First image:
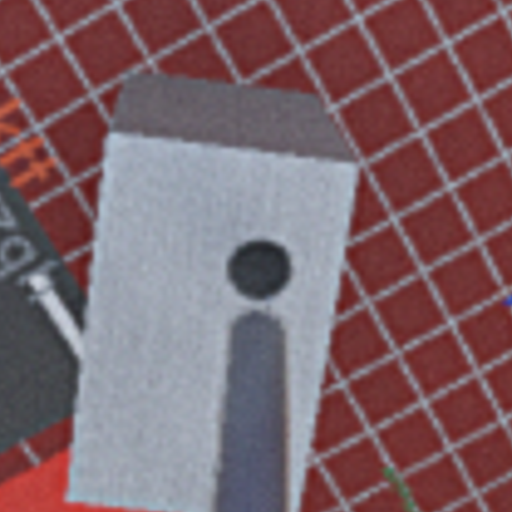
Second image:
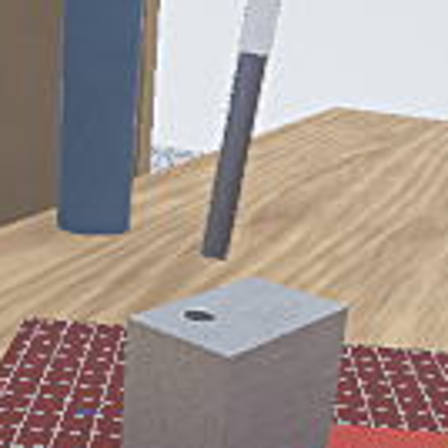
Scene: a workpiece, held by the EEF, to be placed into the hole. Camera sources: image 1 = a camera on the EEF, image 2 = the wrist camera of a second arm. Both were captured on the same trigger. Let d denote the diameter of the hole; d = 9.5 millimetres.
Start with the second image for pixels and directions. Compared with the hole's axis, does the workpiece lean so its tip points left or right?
left
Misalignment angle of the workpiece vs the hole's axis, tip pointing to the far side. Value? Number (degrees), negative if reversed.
-3
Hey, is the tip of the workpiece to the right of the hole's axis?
yes
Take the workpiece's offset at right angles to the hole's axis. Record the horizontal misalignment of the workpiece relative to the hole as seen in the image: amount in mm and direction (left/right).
2.7 mm right
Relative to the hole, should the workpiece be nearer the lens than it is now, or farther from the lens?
Nearer
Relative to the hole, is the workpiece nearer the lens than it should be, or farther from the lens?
Farther
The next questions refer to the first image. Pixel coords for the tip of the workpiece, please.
(257, 330)
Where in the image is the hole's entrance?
(260, 270)
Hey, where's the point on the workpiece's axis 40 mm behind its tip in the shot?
(250, 488)
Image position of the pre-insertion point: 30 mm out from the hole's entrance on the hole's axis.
(274, 341)
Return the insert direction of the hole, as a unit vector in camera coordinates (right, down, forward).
[-0.01, -0.26, 0.97]
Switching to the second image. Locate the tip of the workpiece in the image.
(213, 256)
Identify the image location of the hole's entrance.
(199, 314)
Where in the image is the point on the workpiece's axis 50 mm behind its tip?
(248, 80)
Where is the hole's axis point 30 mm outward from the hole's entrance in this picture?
(207, 215)
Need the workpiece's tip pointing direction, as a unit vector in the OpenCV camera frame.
[-0.18, 0.94, 0.31]
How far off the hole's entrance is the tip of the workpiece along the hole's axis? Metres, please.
0.0178 m
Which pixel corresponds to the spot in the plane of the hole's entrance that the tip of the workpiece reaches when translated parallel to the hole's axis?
(208, 313)
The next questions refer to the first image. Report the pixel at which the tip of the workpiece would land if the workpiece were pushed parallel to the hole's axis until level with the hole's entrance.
(251, 289)
